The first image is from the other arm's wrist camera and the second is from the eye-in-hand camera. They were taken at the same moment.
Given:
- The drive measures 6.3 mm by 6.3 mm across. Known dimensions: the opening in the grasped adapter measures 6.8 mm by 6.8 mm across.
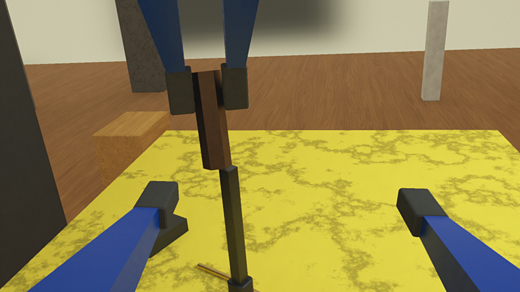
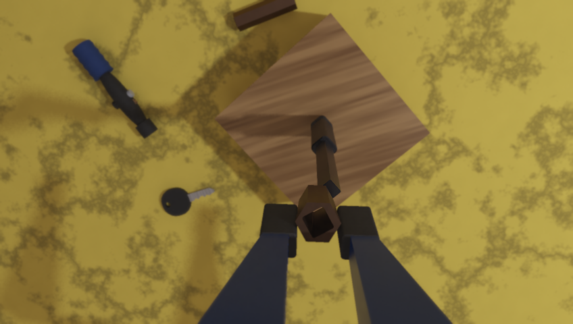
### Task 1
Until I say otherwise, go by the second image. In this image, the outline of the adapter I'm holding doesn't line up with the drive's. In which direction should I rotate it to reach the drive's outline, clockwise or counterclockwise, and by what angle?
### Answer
Counterclockwise, 12.7°.
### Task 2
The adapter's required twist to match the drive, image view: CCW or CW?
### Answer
CCW
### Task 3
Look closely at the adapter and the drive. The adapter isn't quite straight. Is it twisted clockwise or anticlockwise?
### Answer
clockwise
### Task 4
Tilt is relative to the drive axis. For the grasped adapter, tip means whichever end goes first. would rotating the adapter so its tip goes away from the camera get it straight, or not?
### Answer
no
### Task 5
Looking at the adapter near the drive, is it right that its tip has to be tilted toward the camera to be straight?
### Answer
Yes
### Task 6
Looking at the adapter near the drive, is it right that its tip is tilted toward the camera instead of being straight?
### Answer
No
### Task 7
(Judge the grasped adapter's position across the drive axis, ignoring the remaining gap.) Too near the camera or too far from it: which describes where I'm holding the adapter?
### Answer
Too far from it.
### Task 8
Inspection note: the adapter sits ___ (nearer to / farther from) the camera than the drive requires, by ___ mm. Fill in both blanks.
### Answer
Farther from, 2 mm
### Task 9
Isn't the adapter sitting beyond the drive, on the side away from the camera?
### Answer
Yes
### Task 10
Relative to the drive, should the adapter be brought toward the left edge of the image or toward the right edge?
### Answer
It should be brought toward the right edge.
